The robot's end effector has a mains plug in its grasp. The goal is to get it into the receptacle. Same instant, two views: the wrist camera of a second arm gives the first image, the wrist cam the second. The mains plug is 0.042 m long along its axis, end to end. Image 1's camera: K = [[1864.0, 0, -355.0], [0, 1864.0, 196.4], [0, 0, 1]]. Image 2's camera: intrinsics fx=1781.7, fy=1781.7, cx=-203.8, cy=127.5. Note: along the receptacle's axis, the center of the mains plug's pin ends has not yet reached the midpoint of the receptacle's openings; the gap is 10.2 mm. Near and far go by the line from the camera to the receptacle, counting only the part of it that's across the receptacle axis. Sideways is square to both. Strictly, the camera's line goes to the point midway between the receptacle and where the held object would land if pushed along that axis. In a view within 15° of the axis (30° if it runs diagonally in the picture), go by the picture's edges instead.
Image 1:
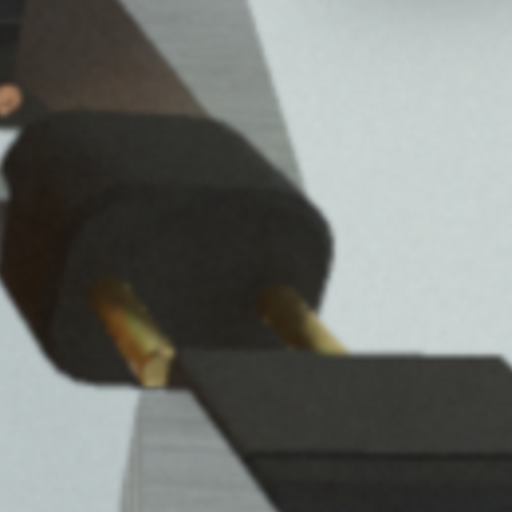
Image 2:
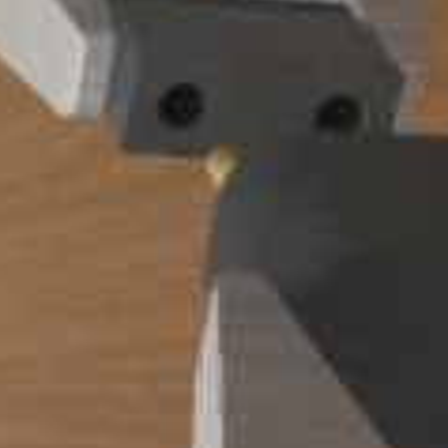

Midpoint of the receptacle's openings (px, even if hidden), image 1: (324, 413)
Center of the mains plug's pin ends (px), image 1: (252, 373)
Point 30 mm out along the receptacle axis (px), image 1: (210, 274)
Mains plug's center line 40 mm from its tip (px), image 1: (121, 210)
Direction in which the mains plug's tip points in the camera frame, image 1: [0.09, 0.40, -0.91]
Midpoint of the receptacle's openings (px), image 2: (262, 113)
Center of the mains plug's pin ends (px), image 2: (306, 162)
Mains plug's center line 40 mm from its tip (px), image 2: (434, 348)
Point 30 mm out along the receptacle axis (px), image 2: (338, 231)
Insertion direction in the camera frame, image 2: [-0.02, -0.42, 0.91]
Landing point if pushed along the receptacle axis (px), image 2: (282, 125)
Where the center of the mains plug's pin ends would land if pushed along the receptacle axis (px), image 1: (293, 426)
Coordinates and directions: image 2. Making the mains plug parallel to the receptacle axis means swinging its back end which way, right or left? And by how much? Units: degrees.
Left, 1 degree
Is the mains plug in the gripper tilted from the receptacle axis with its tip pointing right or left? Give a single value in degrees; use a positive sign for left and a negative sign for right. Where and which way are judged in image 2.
1
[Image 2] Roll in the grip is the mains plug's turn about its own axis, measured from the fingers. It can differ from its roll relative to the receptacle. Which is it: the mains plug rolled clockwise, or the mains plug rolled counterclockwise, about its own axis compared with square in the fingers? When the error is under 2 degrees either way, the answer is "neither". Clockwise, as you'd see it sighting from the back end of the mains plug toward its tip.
neither
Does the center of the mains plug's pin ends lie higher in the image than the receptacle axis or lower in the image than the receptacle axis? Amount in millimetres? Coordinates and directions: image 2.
Lower, 2 mm
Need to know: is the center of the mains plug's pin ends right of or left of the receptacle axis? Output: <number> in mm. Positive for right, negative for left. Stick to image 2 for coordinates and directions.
3
